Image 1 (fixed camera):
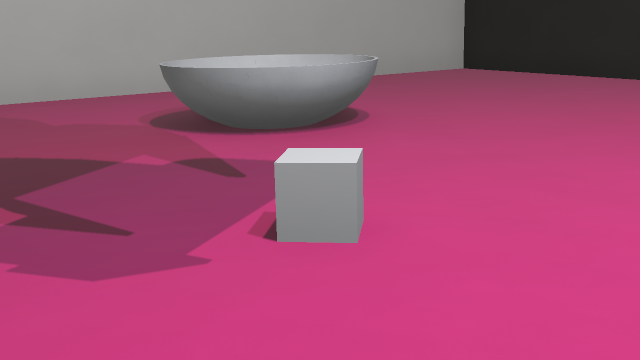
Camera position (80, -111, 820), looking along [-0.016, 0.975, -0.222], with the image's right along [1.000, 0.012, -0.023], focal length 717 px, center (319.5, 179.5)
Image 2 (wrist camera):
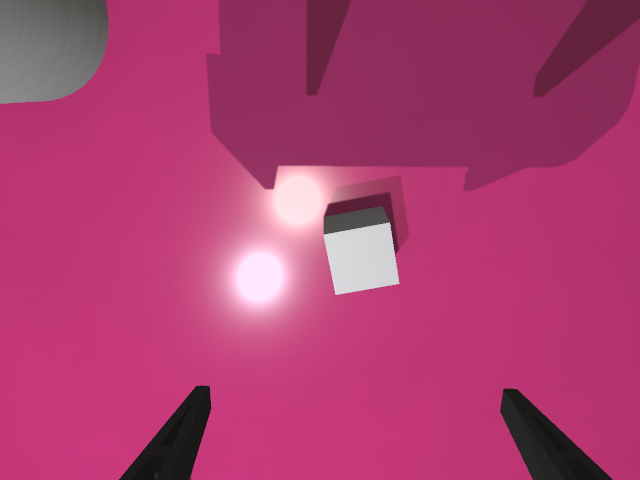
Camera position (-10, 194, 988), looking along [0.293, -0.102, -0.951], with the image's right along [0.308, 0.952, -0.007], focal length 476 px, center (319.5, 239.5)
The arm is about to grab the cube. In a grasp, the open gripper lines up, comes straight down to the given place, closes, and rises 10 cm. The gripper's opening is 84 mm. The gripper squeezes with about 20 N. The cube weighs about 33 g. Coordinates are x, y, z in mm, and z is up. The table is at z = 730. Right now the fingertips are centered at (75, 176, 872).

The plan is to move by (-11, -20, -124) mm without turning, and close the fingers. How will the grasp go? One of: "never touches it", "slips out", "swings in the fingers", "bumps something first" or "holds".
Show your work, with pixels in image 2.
Open fingertips: (220, 245) and (377, 247)
Their height above the table: 18 mm
Way in: a finger hits the cube at (388, 249).
Answer: bumps something first
